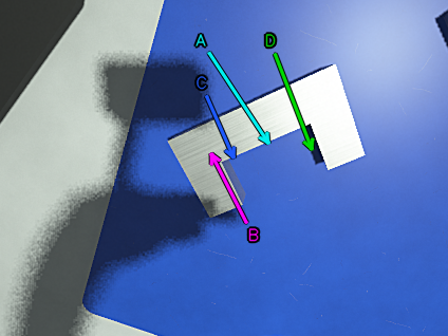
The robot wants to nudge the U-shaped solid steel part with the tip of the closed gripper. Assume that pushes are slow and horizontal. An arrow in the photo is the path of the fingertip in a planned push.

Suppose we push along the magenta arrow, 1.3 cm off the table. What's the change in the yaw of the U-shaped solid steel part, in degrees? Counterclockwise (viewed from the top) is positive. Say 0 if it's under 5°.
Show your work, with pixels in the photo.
The push goes from (246, 222) to (211, 154).
In the photo, it goes mostly up.
The center of mass is at (264, 136).
The push's line passes left of the center of mass.
Pushing up, left of the center of mass, turns it clockwise.
Answer: -28
